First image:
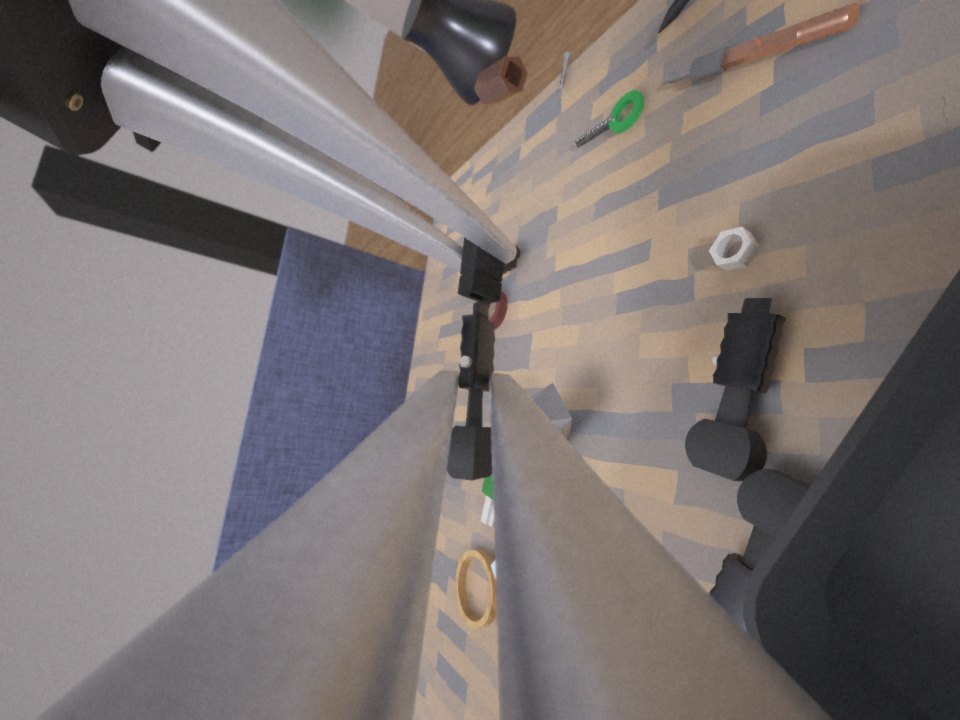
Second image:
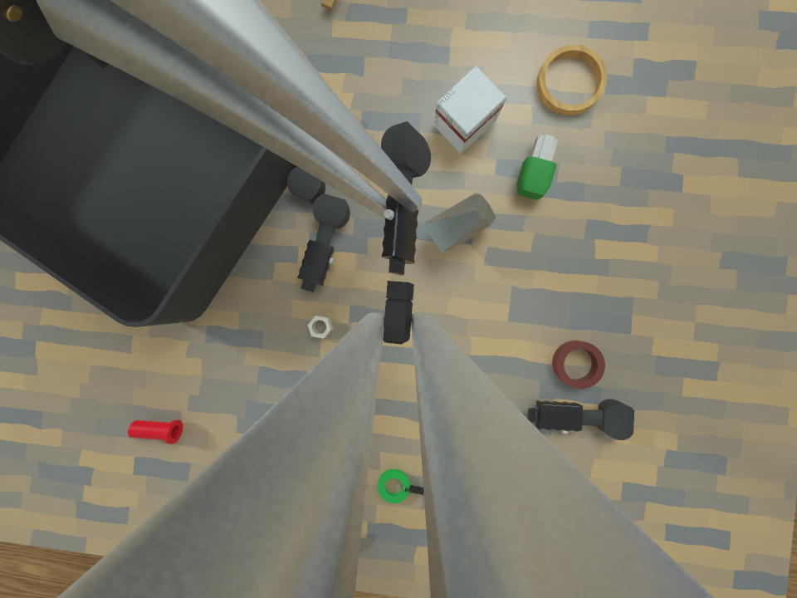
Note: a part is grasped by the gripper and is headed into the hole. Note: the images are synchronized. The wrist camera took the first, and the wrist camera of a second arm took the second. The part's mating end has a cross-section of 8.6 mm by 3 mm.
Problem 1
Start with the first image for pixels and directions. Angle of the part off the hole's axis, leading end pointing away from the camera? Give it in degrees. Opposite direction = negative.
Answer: -1
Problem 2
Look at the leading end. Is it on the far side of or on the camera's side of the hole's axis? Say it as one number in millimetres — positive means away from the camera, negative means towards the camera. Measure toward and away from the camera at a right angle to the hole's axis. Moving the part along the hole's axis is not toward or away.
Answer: -2
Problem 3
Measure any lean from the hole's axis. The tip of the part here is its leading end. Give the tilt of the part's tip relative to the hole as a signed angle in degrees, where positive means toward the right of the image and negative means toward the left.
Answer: -3°
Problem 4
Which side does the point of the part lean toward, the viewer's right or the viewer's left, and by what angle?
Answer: The viewer's left, 3°
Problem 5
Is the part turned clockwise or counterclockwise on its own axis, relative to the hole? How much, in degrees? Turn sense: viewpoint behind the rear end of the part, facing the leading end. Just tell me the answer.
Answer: Clockwise, 23 deg
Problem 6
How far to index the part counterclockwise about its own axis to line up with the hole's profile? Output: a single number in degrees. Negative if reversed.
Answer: 23
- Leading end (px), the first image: [480, 305]
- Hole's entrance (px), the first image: [479, 297]
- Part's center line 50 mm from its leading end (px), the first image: [472, 447]
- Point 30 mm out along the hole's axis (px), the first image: [470, 379]
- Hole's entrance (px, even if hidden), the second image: [401, 282]
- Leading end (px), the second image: [397, 274]
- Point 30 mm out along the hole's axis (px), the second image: [407, 209]
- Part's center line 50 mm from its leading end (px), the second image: [406, 154]
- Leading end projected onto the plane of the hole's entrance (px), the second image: [396, 282]
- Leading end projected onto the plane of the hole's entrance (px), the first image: [481, 296]
